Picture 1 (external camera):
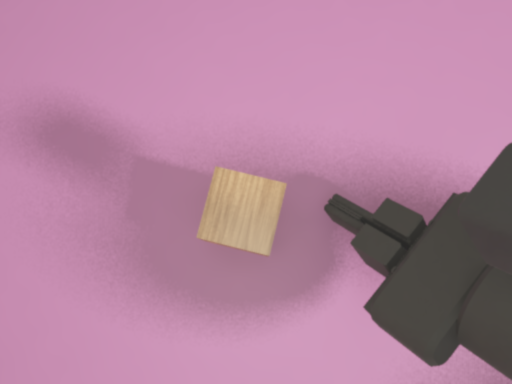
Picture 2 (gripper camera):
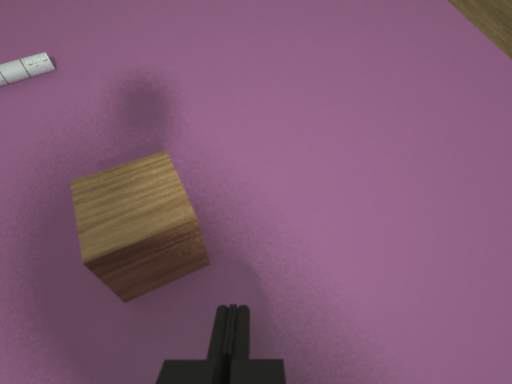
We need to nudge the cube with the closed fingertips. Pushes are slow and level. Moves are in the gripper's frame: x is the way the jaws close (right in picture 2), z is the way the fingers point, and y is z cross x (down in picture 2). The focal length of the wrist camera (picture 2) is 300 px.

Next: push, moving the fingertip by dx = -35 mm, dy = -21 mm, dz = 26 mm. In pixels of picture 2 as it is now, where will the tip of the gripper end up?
[167, 254]

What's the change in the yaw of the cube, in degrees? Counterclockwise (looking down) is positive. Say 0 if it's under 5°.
0
